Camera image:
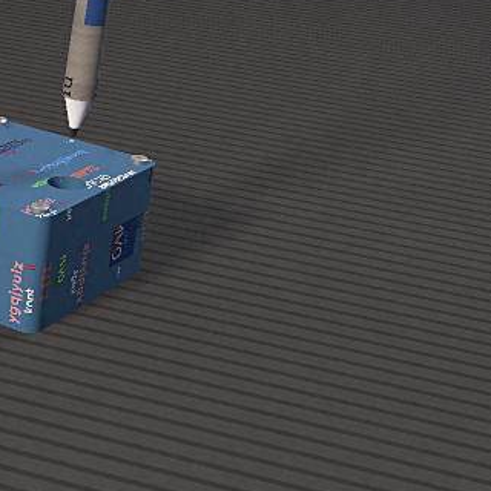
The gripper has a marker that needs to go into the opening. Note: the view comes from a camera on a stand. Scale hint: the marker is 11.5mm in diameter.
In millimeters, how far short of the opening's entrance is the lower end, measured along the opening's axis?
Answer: 10.9 mm
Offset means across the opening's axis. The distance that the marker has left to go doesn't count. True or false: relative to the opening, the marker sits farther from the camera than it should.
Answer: True
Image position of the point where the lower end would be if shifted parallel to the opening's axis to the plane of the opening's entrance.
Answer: [69, 167]
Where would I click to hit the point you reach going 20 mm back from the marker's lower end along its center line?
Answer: [81, 80]
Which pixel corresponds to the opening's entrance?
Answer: [67, 183]
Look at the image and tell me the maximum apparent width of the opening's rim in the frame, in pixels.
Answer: 40 px
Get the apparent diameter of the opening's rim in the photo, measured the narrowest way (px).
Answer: 13 px
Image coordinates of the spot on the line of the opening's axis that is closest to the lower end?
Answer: [70, 152]
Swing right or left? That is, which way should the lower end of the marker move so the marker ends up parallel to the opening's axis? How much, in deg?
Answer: Right, 2°
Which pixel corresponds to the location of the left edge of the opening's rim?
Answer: [47, 181]
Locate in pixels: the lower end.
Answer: [72, 137]
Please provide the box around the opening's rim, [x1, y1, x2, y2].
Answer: [47, 176, 86, 190]
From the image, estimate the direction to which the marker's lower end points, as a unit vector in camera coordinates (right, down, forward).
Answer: [-0.10, 0.90, 0.42]
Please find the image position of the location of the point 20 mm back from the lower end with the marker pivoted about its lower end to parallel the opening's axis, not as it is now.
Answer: [79, 80]
